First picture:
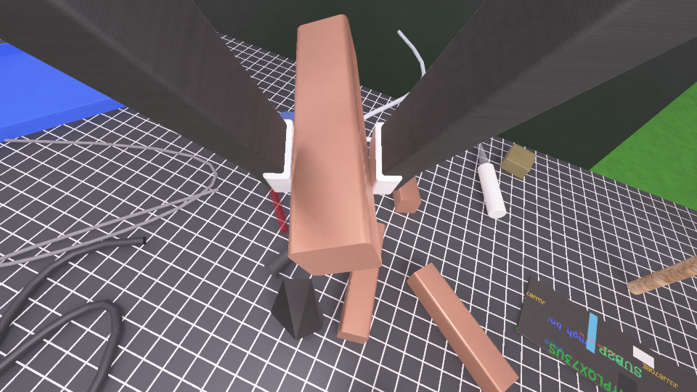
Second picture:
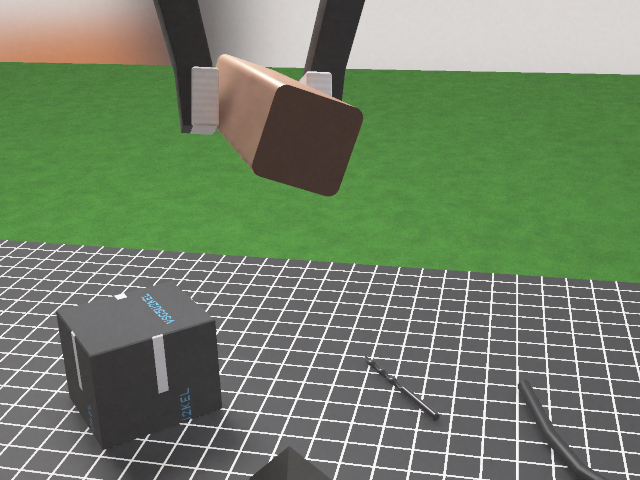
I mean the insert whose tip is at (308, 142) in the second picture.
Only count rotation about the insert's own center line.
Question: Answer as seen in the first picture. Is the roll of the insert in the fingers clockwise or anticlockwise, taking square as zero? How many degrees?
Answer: 16° anticlockwise

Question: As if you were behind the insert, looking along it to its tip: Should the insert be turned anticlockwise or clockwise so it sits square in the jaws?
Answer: clockwise

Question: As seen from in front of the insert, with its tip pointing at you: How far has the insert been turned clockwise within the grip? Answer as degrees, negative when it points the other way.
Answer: 16
